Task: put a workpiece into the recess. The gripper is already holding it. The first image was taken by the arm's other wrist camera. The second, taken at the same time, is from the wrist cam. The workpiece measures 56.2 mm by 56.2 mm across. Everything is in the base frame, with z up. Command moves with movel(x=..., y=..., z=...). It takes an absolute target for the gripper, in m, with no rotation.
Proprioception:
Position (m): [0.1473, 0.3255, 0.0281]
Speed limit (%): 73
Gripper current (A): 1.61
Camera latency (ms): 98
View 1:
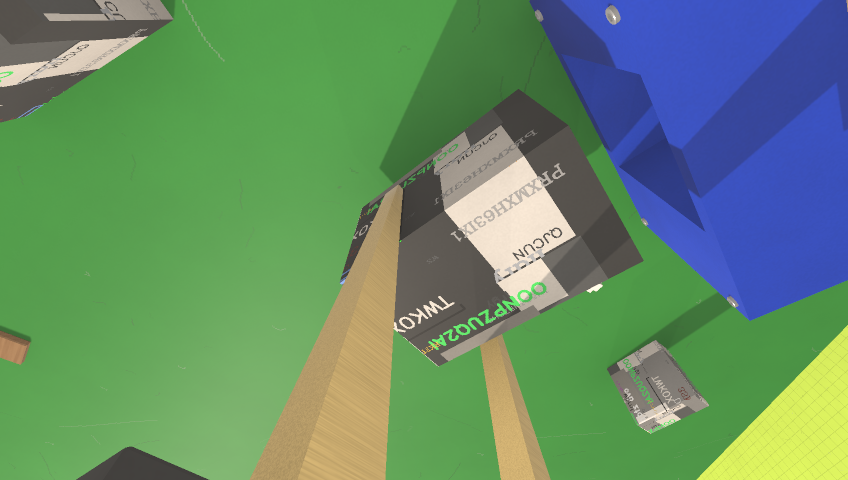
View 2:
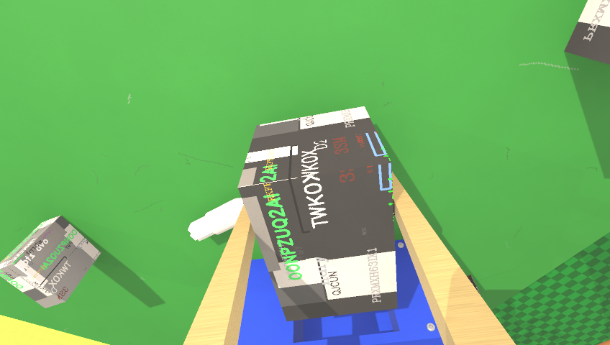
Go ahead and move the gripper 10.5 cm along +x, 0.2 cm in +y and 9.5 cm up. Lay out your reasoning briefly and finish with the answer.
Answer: Now at [0.1473, 0.3255, 0.0281]
Move by [0.1050, 0.0020, 0.0950]
x: 0.1473 + 0.1050 = 0.2523
y: 0.3255 + 0.0020 = 0.3275
z: 0.0281 + 0.0950 = 0.1231
Answer: movel(x=0.2523, y=0.3275, z=0.1231)
